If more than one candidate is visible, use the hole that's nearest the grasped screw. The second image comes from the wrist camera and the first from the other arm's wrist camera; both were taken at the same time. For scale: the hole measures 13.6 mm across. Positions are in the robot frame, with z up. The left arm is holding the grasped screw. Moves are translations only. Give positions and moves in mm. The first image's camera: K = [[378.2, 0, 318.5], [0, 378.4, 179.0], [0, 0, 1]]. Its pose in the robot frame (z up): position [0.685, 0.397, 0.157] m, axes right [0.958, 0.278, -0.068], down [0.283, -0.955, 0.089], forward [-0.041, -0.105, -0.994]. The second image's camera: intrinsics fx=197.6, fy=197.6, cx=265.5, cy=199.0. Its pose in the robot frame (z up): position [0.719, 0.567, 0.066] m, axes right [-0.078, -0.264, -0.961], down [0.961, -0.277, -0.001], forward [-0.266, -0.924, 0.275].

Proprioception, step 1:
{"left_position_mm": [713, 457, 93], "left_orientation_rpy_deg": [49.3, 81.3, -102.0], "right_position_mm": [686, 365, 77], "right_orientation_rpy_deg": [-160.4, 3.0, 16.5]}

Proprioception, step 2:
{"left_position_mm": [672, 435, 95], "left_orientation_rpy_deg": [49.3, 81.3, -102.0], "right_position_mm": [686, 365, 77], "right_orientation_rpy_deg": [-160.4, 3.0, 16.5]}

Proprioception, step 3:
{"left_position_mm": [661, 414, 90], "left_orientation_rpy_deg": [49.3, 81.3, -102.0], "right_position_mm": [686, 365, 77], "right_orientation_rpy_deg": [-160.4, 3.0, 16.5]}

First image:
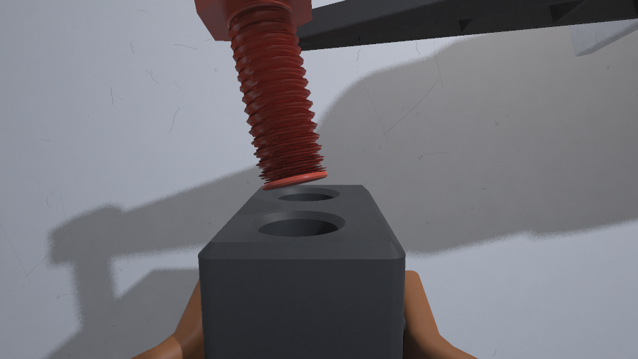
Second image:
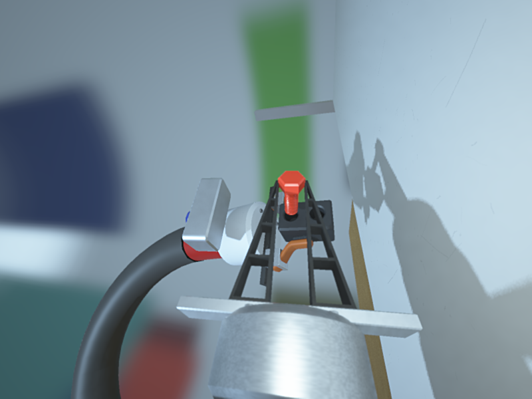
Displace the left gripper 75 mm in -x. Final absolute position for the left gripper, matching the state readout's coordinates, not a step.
[586, 414, 90]
